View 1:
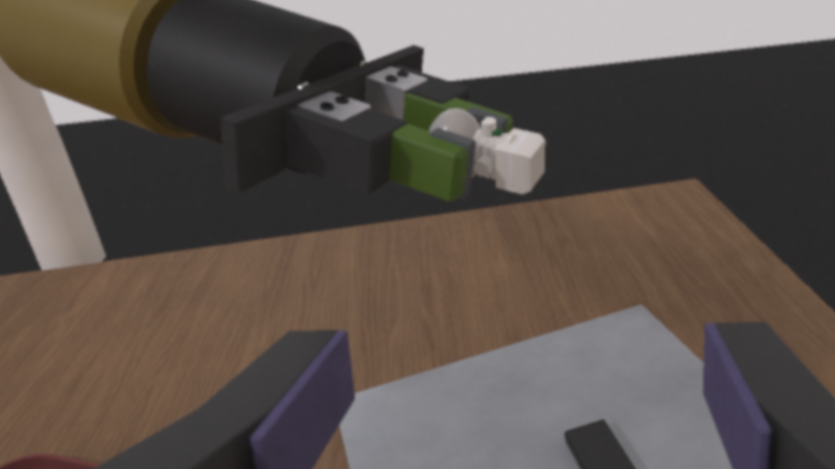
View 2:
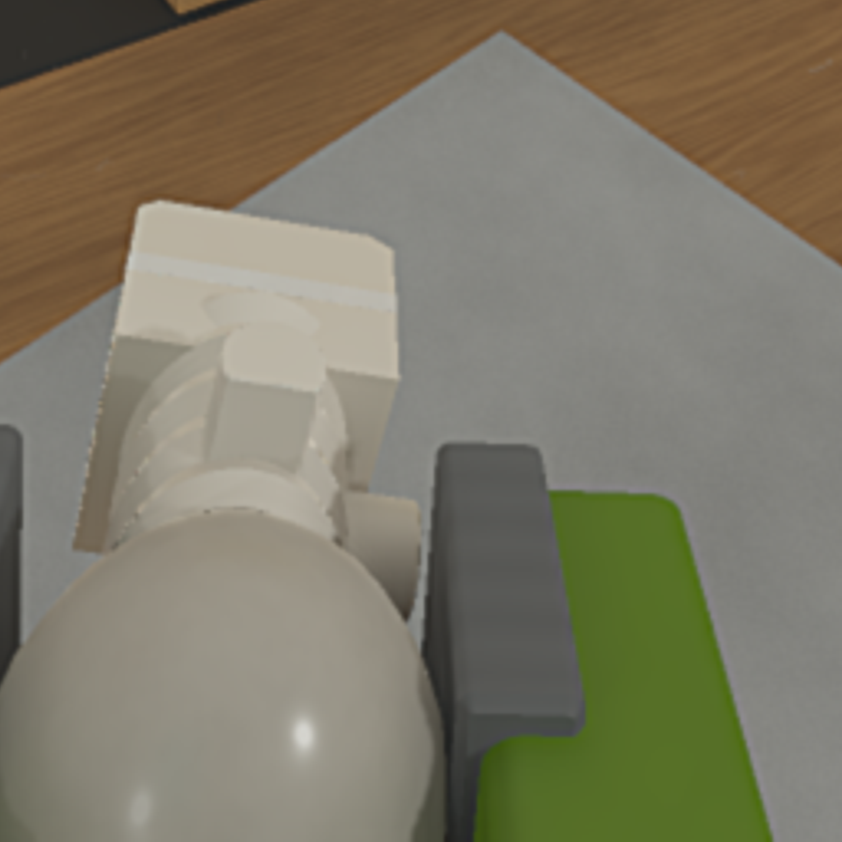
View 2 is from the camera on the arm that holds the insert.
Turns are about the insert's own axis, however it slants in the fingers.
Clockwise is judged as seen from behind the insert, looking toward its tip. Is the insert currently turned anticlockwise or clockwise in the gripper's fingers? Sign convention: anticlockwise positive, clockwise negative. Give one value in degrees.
-9

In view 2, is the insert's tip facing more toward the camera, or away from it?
away
